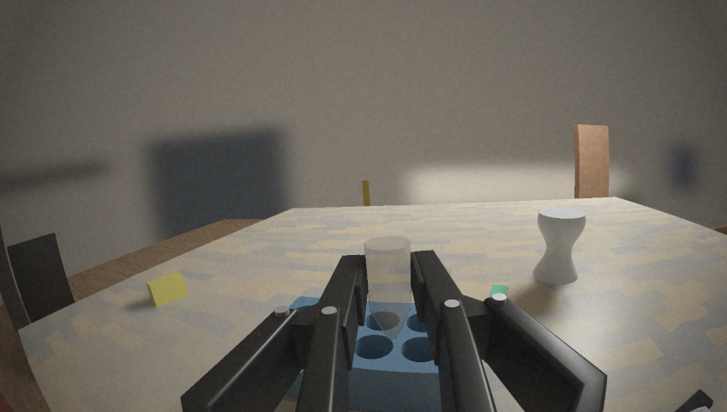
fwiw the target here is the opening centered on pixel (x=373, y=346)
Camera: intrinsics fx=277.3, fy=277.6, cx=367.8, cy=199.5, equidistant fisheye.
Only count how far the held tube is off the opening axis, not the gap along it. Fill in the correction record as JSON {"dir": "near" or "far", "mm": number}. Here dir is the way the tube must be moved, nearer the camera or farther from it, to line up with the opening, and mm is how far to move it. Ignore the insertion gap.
{"dir": "far", "mm": 18.7}

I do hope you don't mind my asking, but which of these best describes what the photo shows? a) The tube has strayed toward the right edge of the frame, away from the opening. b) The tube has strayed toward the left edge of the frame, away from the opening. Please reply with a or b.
a
